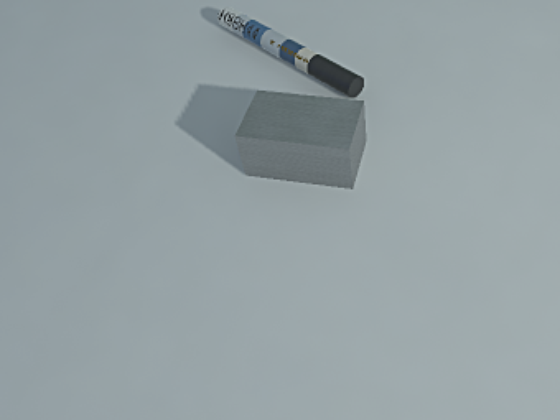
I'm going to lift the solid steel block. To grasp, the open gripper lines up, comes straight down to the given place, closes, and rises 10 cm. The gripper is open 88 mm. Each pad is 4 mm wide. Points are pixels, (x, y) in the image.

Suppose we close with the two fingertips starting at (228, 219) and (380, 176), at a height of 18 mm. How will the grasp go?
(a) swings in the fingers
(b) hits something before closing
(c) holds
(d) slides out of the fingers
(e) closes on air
e
